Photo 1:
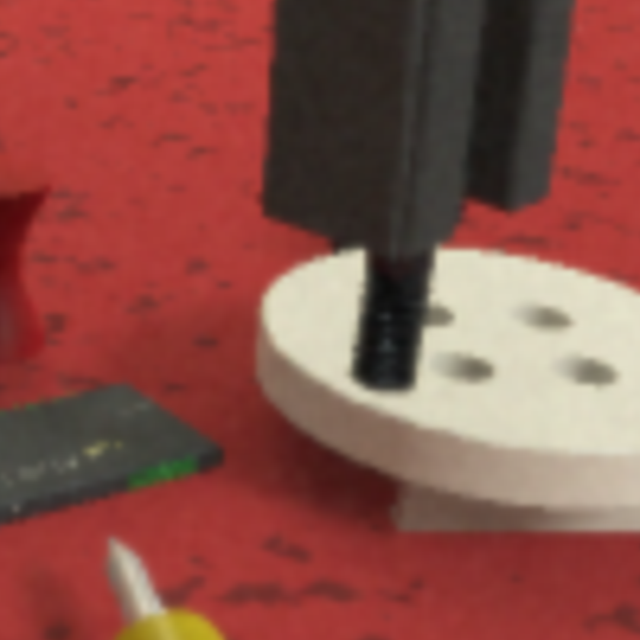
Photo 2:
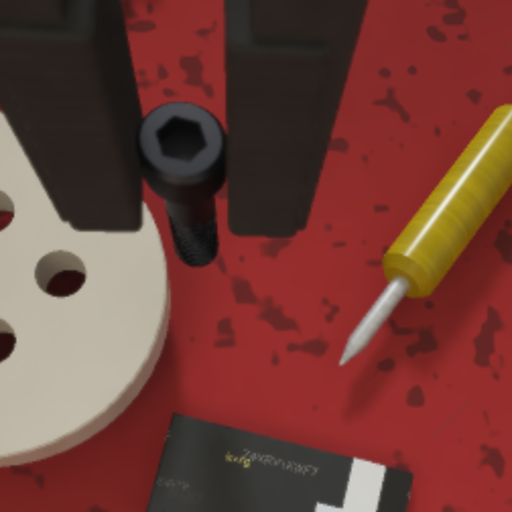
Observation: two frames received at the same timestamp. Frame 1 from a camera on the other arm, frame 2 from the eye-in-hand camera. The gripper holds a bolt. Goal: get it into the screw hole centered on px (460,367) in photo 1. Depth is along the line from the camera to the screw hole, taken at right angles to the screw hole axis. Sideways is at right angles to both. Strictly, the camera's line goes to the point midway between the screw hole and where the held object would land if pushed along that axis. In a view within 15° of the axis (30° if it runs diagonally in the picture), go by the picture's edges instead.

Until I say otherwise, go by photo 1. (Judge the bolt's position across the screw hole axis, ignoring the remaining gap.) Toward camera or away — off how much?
23 mm toward the camera.

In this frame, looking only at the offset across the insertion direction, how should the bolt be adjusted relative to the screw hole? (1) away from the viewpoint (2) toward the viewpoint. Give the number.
1

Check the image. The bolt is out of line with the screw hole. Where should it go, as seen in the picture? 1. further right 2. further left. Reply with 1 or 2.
1

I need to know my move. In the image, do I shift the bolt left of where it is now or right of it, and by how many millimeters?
Right of it, 9 mm

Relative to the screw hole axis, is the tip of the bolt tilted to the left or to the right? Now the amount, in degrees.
1 degree left
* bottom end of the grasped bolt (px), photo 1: (382, 381)
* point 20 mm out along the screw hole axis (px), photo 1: (483, 218)
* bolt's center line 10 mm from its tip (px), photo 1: (394, 299)
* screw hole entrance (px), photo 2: (60, 273)
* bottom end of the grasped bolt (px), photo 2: (196, 247)
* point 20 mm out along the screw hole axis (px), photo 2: (28, 214)
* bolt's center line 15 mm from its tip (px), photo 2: (190, 200)
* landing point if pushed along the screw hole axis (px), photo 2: (198, 264)
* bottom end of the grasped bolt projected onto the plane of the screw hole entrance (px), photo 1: (374, 431)
